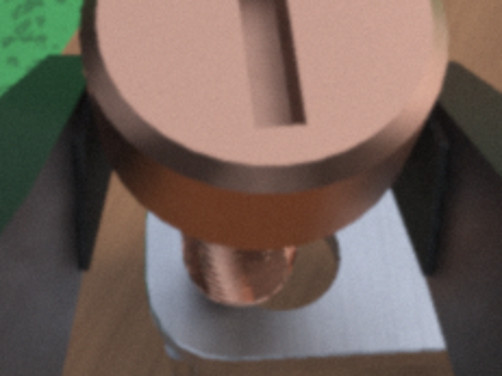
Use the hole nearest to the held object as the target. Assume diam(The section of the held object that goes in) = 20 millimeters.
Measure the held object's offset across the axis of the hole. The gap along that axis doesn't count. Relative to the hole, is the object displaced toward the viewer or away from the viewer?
Toward the viewer
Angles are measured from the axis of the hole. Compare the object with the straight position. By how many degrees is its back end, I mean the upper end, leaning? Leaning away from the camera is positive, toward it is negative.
-5°
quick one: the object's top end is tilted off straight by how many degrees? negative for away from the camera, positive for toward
+5°
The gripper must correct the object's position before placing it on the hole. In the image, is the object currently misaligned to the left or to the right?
To the left
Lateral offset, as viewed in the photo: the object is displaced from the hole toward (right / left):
Left
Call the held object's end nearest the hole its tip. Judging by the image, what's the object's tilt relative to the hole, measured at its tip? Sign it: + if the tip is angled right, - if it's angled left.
-3°
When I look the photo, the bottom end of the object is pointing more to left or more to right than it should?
left
